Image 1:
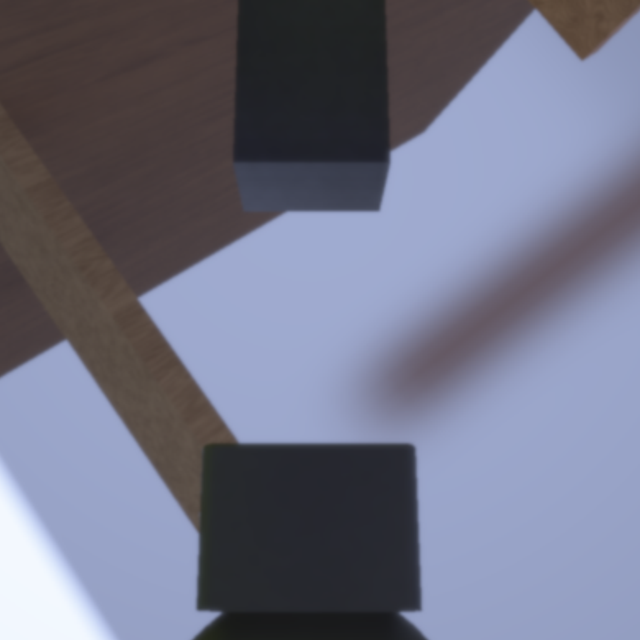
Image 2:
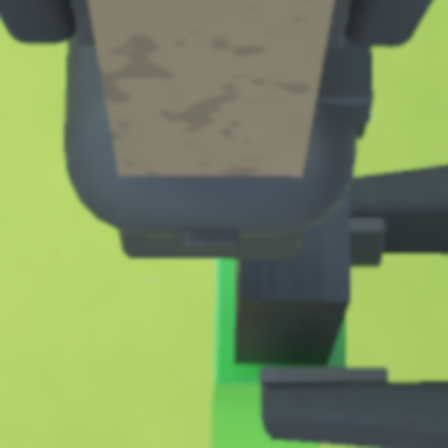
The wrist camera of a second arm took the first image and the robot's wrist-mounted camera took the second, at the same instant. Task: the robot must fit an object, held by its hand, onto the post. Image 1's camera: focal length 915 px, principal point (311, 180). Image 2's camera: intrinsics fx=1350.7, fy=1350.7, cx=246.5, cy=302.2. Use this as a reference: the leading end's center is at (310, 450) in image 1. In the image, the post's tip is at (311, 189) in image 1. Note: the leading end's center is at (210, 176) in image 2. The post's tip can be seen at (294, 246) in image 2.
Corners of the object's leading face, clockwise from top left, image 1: (200, 443), (417, 442), (400, 455), (222, 455)
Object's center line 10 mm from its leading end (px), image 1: (310, 564)
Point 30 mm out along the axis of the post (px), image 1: (311, 536)
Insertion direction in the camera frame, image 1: [0.00, -0.94, 0.34]
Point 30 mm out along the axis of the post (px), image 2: (313, 153)
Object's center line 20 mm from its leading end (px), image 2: (210, 97)
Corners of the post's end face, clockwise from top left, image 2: (239, 193), (349, 195), (351, 301), (238, 299)
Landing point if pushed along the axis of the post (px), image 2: (210, 244)
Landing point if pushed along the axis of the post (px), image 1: (310, 222)

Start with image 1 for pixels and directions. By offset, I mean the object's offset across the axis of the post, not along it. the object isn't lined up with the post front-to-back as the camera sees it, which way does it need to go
forward, toward the camera

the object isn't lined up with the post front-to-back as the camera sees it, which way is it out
back, away from the camera

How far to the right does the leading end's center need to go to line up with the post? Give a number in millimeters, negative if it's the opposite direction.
0.1

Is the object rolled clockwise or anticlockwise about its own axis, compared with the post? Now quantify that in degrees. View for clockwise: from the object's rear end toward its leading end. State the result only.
1° anticlockwise

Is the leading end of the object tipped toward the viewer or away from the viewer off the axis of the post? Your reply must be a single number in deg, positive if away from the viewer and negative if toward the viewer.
0

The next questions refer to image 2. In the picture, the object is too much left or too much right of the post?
Too much left

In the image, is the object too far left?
Yes
